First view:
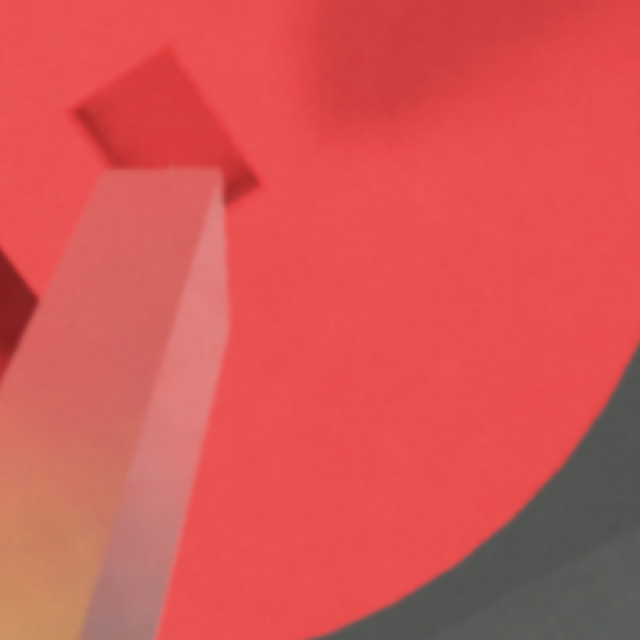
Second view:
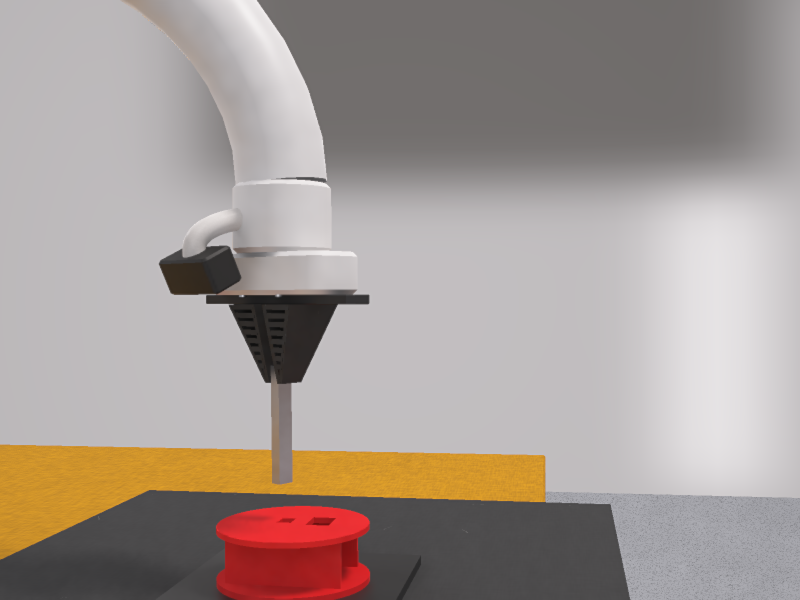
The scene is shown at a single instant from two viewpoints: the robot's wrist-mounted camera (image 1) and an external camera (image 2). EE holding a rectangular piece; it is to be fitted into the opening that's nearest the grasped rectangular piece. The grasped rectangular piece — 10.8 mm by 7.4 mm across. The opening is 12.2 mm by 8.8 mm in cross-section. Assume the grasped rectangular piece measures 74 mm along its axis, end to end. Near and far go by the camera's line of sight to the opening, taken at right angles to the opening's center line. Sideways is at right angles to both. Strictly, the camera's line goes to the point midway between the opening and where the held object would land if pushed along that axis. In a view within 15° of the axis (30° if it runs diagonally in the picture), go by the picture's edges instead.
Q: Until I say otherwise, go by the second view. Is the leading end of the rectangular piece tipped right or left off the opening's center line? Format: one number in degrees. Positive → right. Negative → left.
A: 0

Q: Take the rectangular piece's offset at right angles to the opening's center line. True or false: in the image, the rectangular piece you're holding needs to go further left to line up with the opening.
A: False

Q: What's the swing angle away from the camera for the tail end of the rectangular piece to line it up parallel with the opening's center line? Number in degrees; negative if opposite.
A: -1

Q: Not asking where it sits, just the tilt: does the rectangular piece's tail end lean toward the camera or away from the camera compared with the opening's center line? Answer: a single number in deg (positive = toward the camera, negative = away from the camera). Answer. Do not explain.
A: -1

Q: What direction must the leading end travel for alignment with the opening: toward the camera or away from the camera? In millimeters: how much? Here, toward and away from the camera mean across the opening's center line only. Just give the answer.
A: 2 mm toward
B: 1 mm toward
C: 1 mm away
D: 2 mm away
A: A

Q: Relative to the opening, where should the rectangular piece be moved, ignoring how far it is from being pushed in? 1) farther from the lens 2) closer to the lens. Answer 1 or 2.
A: 2

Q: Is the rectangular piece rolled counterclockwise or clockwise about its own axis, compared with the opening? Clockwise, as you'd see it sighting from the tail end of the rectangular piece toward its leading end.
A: clockwise

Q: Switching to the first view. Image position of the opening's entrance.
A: (167, 150)

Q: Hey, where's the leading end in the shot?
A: (167, 250)

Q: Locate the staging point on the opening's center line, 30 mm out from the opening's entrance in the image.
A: (105, 294)

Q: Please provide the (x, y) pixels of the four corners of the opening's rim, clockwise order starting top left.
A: (71, 113), (168, 51), (262, 187), (166, 245)

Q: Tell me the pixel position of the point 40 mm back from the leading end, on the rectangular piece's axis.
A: (66, 545)

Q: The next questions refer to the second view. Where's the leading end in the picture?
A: (282, 482)

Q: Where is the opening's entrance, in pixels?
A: (286, 520)

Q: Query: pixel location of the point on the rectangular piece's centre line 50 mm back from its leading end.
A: (281, 403)

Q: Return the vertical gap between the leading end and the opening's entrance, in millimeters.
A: 23 mm

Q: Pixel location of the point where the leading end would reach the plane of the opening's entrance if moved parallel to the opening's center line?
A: (282, 519)

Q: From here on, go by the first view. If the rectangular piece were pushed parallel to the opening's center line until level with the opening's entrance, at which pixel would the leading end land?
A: (207, 144)

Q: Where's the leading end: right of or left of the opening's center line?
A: right

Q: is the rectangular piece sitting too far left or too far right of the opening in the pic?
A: too far right
